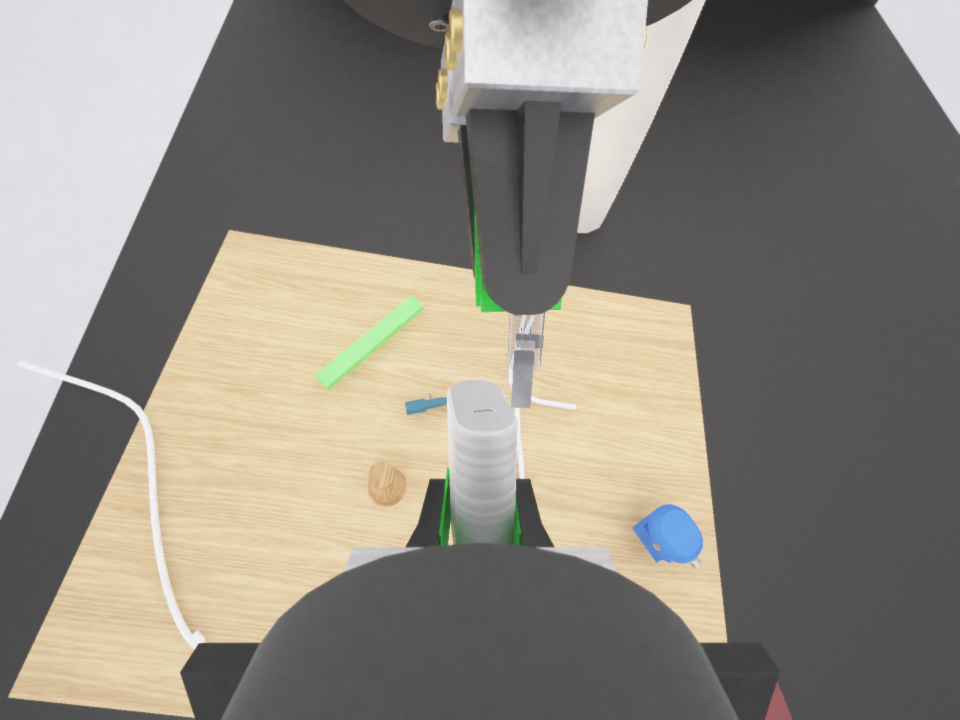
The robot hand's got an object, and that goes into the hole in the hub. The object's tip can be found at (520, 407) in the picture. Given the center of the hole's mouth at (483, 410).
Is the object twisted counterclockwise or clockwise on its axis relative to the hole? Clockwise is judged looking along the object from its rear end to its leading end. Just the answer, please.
Clockwise
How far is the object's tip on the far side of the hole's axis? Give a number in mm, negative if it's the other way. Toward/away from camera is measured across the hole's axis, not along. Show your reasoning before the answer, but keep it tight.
Leading end at (520, 407), hole at (483, 410)
Gap along the axis ≈ 0.6 mm
Pushed straight in, it lands at (520, 409)
Its miss has a component of 1.5 px farther from the camera
Scale that way ≈ 1.81 px/mm
Offset = 1.5 / 1.81 = 0.8 mm
Answer: 0.8
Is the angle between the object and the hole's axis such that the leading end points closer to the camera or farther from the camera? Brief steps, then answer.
If it were straight, the object would be seen about 64° from end-on
It's seen about 58° from end-on
Its rear end leans 64 - 58 = 6° closer to the camera, so its leading end points farther from the camera
Answer: Farther
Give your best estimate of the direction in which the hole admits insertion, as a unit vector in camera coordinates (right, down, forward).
[0.00, 0.94, 0.34]
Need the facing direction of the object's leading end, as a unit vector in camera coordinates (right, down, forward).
[-0.02, 0.90, 0.44]
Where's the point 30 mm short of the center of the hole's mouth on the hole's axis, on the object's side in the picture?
(483, 288)
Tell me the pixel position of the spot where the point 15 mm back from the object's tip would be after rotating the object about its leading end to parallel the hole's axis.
(522, 349)
